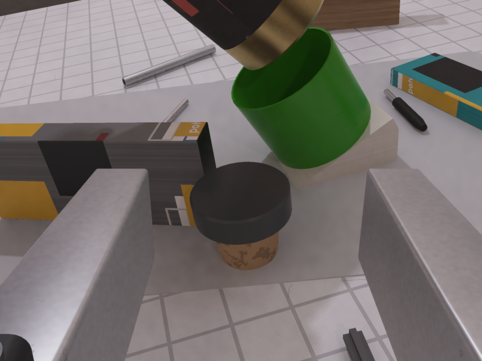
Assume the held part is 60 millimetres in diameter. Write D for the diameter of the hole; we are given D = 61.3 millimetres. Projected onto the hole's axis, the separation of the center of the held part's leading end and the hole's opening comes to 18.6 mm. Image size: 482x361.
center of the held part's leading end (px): (285, 24)
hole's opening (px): (279, 67)
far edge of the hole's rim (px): (267, 45)
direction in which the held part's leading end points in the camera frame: [0.74, 0.51, 0.44]
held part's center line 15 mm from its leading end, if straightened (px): (271, 1)
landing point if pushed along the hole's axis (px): (302, 51)

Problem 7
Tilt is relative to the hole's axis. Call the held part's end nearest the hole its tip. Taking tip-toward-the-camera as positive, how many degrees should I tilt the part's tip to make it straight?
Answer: -6 degrees

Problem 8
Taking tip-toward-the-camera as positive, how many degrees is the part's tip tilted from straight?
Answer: 6 degrees

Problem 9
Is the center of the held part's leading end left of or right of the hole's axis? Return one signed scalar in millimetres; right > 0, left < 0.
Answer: 14.7

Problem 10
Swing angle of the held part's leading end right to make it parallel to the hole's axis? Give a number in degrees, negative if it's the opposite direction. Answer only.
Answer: -15
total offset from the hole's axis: 14.7 mm
